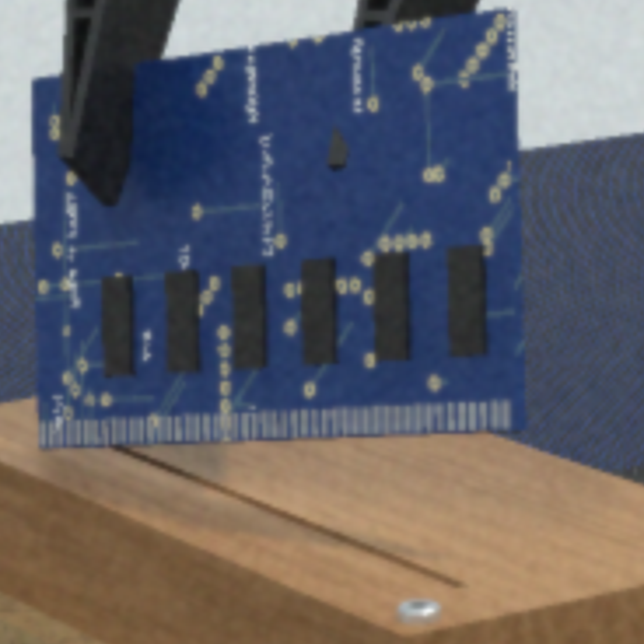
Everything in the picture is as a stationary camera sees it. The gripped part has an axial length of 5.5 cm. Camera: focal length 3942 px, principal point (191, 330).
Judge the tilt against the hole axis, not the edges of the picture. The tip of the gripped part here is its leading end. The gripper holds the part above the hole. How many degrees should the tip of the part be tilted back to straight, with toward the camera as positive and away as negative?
-14.6°

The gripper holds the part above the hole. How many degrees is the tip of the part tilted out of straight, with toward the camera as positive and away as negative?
+14.6°

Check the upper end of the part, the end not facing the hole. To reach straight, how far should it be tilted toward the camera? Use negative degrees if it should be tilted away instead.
14.6°

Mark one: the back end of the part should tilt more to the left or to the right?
left

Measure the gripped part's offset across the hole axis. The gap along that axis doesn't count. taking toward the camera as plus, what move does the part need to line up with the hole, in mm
+3 mm
